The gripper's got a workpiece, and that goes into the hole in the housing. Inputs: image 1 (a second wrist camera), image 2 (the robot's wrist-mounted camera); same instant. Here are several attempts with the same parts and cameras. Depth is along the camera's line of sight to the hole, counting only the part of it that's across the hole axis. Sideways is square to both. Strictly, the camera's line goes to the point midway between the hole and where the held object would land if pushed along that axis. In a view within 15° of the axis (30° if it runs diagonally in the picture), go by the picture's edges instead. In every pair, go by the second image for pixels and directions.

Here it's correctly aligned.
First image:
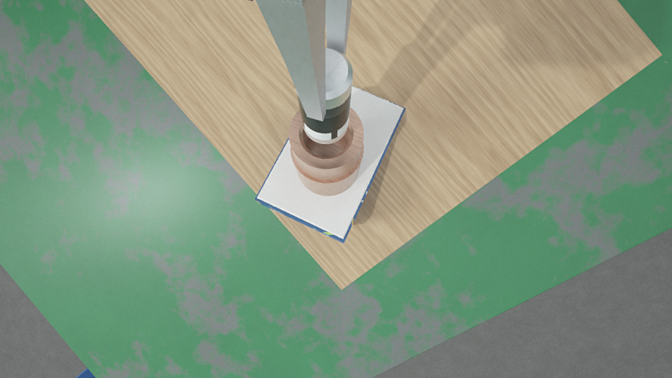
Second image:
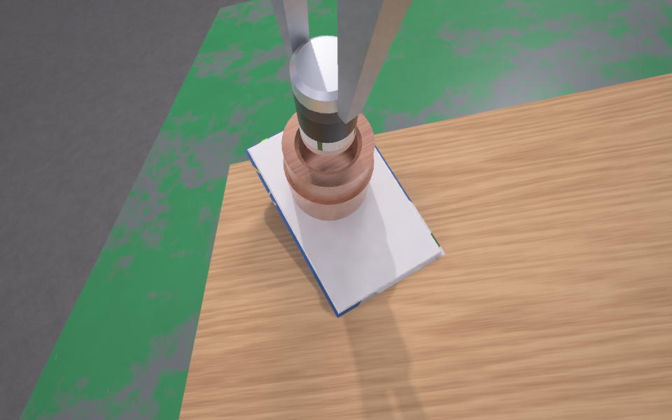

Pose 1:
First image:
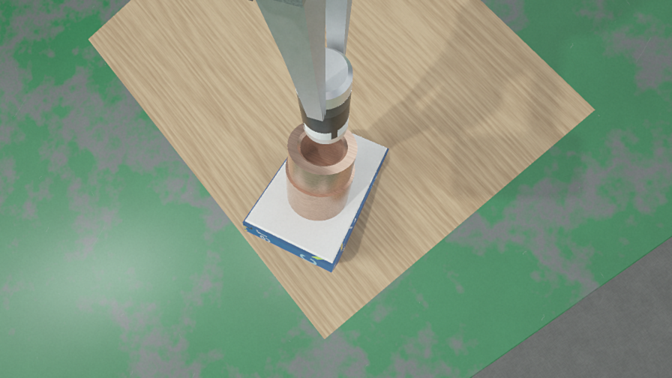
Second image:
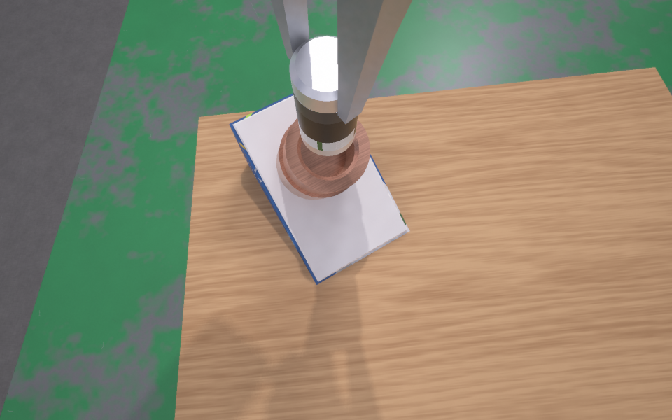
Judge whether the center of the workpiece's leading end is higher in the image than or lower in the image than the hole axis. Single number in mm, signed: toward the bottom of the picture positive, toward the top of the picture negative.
-3.2

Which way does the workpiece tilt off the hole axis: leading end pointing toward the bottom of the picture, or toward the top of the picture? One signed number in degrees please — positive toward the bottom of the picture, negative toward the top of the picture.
14

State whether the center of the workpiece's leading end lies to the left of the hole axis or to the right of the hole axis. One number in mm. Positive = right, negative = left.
-4.5

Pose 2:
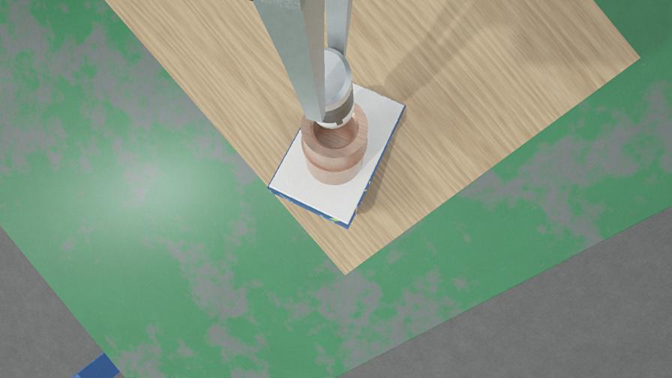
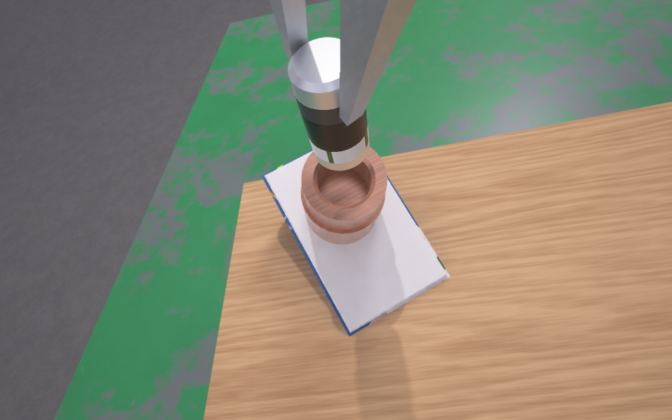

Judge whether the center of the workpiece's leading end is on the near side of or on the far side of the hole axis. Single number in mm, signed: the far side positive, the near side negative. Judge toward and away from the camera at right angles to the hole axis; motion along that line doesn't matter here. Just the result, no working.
2.5

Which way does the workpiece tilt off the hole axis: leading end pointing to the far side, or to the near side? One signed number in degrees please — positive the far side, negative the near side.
-12

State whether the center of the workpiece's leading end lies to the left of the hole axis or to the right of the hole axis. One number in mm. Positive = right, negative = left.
-2.1

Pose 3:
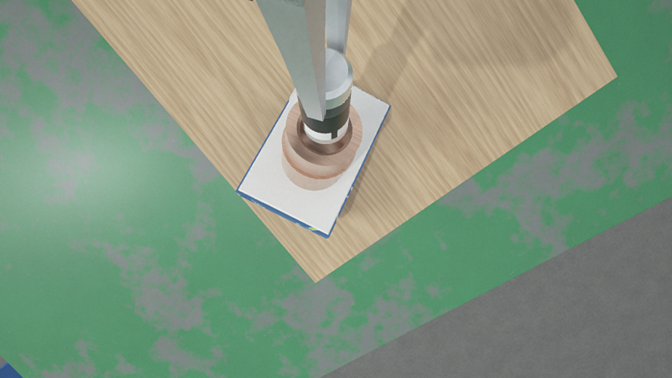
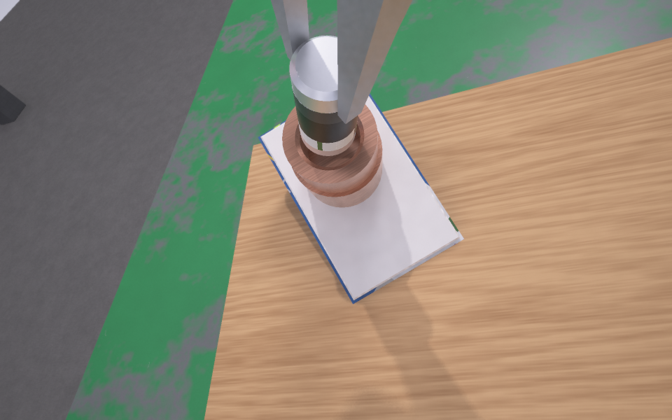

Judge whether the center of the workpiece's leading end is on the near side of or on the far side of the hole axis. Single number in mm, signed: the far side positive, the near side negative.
0.1

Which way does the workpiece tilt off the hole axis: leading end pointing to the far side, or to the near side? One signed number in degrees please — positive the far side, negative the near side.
-3

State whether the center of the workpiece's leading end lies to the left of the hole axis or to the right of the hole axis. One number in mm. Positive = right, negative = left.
0.2

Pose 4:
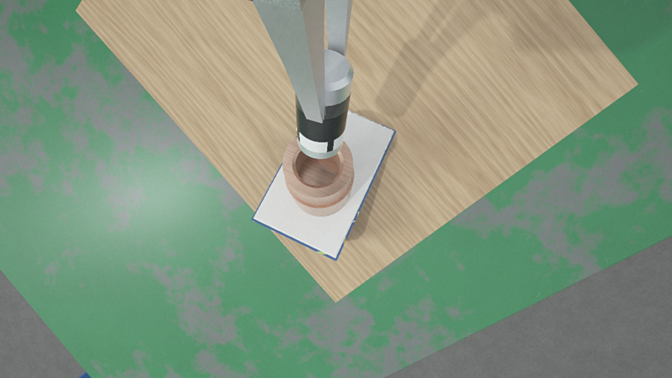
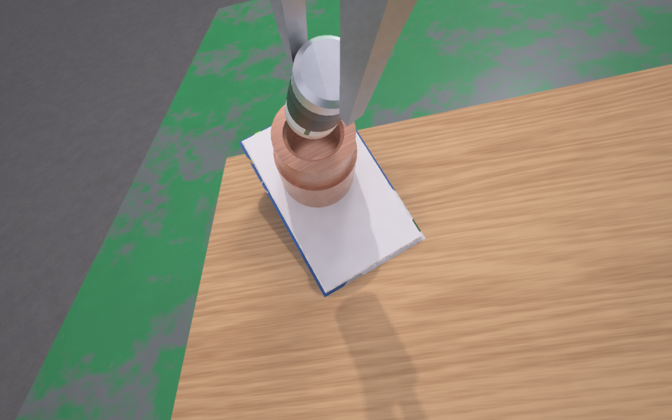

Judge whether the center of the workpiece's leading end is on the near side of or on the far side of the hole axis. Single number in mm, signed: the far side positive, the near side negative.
-3.4

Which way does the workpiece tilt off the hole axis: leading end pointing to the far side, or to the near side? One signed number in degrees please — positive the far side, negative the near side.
13

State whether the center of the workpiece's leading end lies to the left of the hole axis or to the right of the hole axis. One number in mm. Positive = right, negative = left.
0.2

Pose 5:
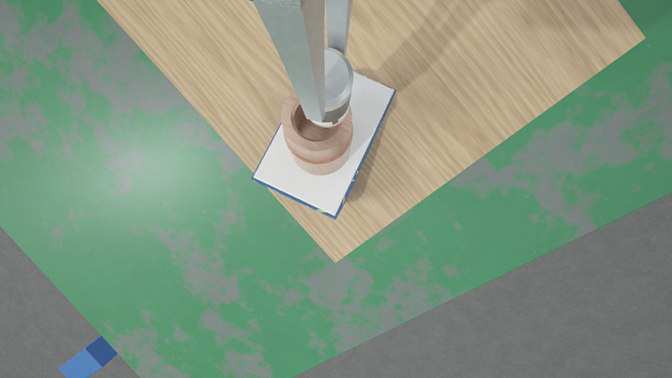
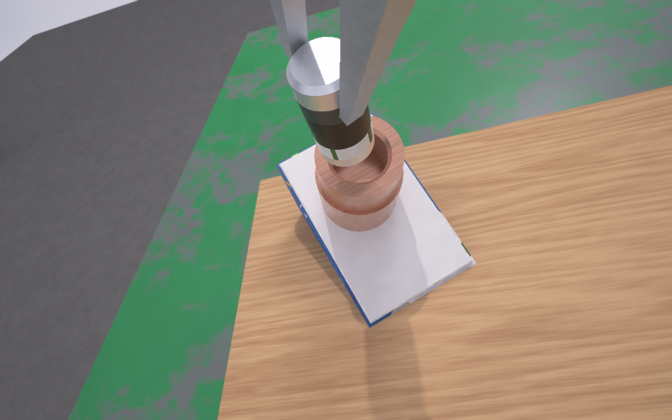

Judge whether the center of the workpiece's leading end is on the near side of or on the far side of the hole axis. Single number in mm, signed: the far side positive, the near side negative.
-4.3

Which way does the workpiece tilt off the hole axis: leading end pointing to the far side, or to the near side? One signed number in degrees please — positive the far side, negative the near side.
-6

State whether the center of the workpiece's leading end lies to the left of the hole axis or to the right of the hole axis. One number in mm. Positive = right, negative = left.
-5.2
